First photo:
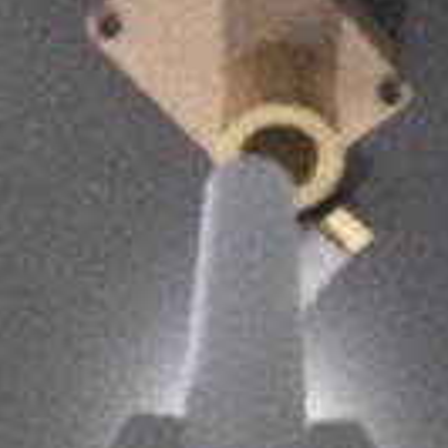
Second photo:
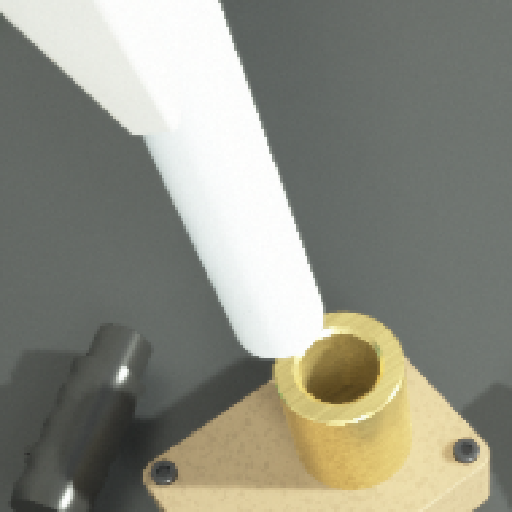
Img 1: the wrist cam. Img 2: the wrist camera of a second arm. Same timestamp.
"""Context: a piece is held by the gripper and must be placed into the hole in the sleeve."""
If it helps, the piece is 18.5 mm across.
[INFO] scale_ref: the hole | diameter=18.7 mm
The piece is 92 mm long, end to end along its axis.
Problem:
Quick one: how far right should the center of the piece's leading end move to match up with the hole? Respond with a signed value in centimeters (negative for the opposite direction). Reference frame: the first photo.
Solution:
0.6

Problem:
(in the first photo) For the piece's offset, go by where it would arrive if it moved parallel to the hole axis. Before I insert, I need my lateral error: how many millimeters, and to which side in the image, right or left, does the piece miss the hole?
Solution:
6 mm, left

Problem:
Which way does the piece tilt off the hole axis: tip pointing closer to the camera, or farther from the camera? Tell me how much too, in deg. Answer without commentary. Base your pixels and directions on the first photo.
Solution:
4 degrees farther

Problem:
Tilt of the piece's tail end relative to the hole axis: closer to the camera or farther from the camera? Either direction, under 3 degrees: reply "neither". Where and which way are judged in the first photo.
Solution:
closer

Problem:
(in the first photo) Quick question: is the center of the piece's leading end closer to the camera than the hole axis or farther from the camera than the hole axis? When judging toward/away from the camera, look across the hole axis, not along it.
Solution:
closer

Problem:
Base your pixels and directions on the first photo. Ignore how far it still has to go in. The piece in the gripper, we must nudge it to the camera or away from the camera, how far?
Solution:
Away from the camera, 9 mm.
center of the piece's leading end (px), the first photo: [250, 195]
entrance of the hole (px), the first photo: [280, 160]
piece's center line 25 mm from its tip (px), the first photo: [249, 260]
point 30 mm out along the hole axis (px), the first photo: [280, 233]
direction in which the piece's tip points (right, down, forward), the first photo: [0.00, -0.35, 0.94]
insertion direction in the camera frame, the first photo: [0.01, -0.42, 0.91]
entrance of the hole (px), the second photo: [338, 365]
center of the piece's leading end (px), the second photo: [279, 320]
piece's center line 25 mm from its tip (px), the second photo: [248, 245]
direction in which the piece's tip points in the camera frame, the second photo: [0.09, 0.44, 0.89]
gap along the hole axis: 2.8 cm
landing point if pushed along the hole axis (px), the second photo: [298, 389]
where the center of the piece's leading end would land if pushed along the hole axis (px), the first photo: [253, 128]
